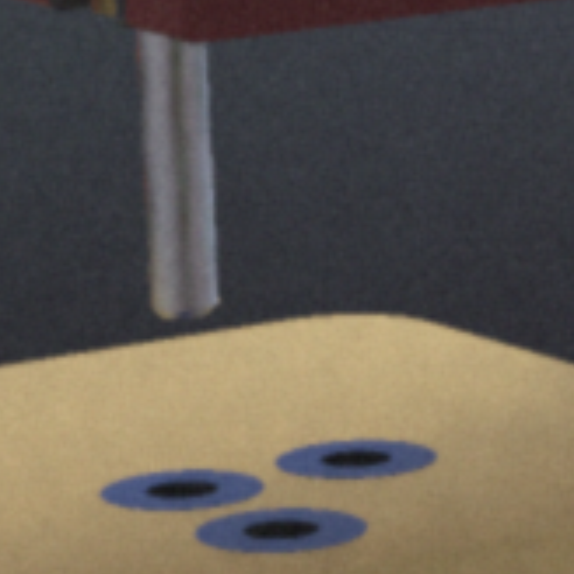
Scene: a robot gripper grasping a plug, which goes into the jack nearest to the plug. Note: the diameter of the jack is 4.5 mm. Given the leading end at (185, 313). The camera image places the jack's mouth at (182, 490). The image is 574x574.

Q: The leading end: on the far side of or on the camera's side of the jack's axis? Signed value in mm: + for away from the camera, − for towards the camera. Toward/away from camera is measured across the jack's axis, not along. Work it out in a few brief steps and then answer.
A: Leading end at (185, 313), jack at (182, 490)
Gap along the axis ≈ 10.6 mm
Pushed straight in, it lands at (192, 488)
Its miss has a component of 1.2 px away from the camera
Scale that way ≈ 4.01 px/mm
Offset = 1.2 / 4.01 = 0.3 mm
=> +0.3
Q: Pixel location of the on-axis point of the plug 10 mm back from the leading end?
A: (176, 144)
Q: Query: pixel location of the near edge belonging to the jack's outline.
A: (182, 499)
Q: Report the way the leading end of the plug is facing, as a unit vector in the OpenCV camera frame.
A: [0.07, 0.93, 0.36]
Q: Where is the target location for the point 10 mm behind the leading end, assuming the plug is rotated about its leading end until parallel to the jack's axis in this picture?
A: (177, 144)
